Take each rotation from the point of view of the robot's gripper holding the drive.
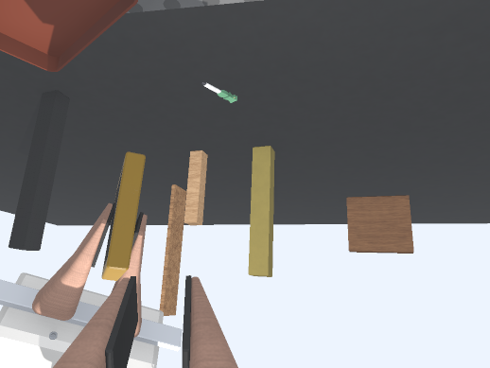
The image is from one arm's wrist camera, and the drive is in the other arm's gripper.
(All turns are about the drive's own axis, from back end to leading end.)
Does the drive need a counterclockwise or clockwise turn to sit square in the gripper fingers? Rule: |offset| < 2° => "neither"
Counterclockwise
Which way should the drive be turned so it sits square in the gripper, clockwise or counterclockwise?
Counterclockwise
